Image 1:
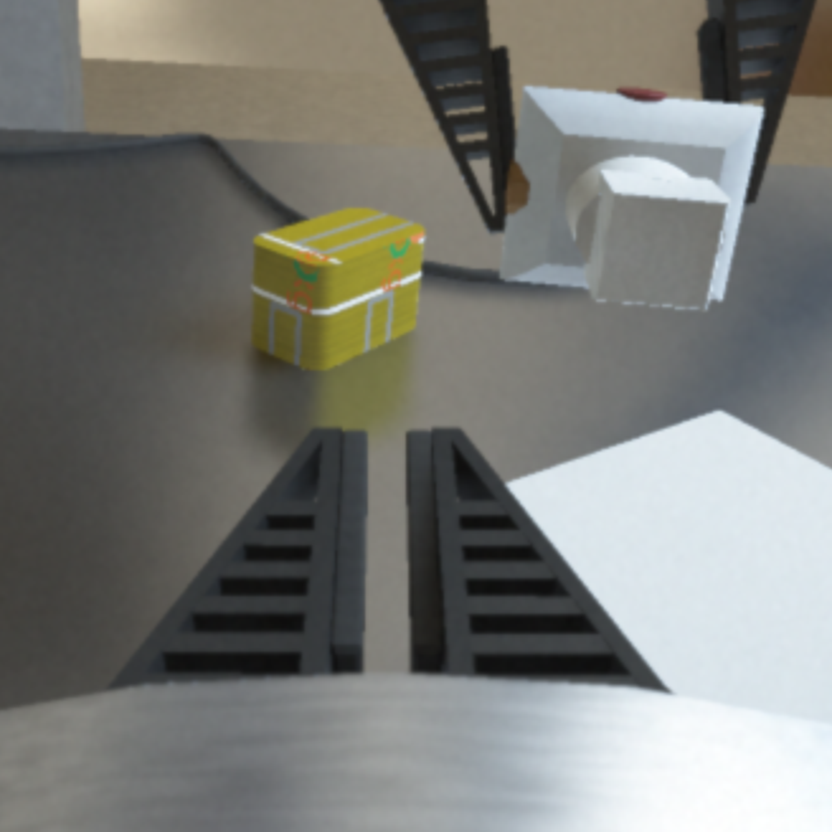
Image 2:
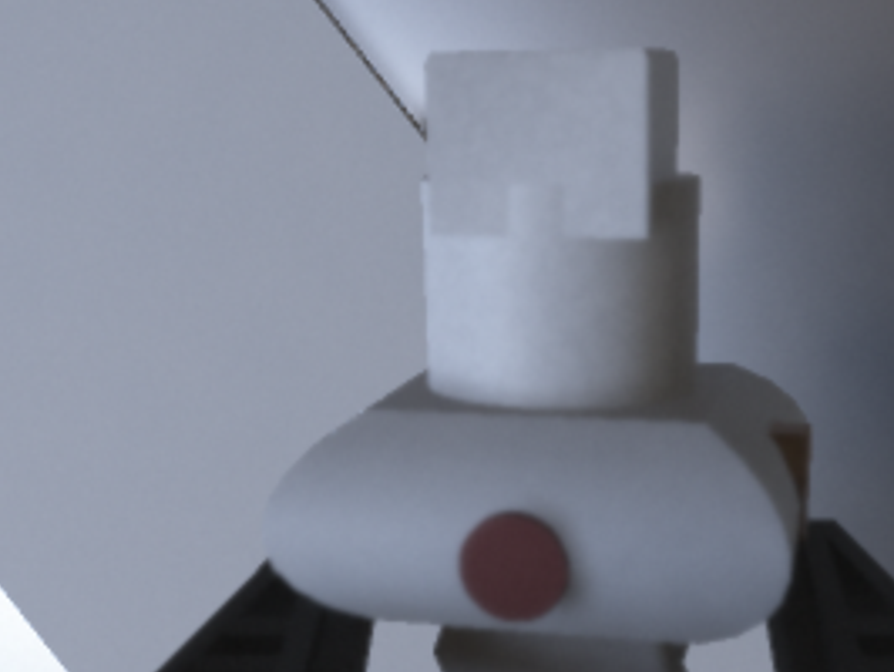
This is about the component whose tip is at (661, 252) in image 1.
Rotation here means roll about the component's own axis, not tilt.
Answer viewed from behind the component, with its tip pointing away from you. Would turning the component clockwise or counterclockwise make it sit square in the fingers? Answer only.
clockwise
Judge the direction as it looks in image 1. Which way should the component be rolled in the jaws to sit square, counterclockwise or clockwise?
counterclockwise
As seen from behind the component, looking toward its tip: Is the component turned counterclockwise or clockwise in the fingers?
counterclockwise
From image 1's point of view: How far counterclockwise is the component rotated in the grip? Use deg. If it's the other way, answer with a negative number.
-12
